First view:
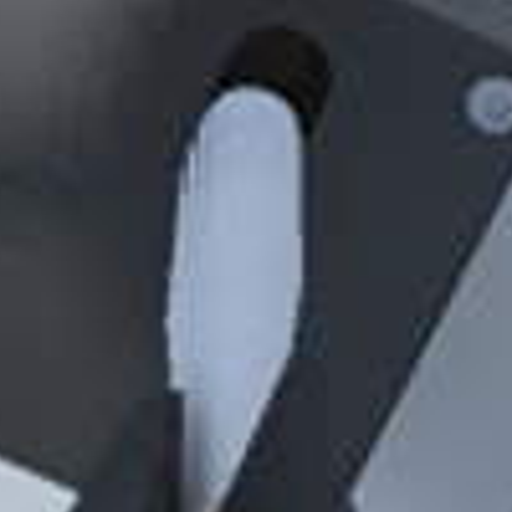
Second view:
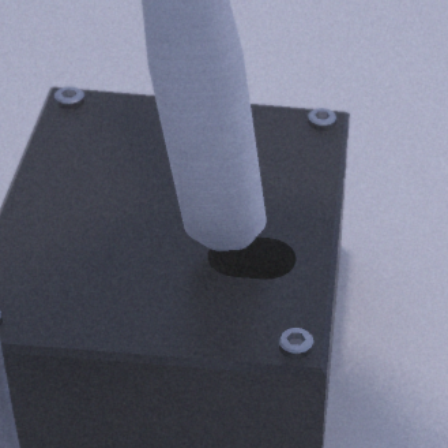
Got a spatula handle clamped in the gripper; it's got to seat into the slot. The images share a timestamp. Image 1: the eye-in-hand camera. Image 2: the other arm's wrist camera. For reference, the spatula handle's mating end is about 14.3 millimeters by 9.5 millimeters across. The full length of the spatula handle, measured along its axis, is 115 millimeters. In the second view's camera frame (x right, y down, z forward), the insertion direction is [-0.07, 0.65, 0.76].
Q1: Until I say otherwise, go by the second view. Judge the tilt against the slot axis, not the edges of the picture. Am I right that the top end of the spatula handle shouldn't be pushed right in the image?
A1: No
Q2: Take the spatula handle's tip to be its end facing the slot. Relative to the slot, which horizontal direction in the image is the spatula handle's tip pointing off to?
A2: Right
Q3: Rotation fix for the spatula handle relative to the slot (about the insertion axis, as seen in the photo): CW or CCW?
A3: CW
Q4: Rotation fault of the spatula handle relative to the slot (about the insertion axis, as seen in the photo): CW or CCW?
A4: CCW
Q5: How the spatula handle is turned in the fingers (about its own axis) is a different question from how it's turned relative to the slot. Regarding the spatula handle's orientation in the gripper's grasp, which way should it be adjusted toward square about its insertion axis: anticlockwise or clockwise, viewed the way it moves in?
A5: Anticlockwise
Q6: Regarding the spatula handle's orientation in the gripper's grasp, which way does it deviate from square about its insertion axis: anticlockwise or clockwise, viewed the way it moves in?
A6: Clockwise
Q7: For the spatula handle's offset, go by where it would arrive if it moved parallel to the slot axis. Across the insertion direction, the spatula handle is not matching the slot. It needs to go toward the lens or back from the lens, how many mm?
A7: Toward the lens, 1.4 mm.
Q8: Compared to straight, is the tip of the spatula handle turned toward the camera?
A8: No
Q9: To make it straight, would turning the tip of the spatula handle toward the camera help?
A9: Yes
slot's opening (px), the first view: (267, 100)
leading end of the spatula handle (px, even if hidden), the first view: (240, 141)
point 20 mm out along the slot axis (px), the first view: (263, 151)
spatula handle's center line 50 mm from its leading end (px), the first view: (231, 371)
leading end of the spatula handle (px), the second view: (228, 238)
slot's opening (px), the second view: (252, 257)
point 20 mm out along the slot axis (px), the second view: (250, 166)
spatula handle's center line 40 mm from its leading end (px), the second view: (192, 42)
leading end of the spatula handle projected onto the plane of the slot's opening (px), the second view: (228, 252)
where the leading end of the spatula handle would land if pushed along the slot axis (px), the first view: (241, 133)
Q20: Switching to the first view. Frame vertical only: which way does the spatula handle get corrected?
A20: Toward the top
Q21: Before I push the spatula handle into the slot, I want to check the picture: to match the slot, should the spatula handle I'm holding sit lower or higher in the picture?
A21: higher
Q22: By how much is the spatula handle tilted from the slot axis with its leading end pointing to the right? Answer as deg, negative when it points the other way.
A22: -1
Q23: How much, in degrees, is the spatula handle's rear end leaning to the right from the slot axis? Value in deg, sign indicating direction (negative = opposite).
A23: 1
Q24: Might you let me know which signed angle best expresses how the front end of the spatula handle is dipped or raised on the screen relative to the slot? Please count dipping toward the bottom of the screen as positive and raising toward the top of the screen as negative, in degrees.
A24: -6°
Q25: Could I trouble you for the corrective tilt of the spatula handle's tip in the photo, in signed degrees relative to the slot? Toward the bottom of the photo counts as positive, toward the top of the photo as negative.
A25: +6°
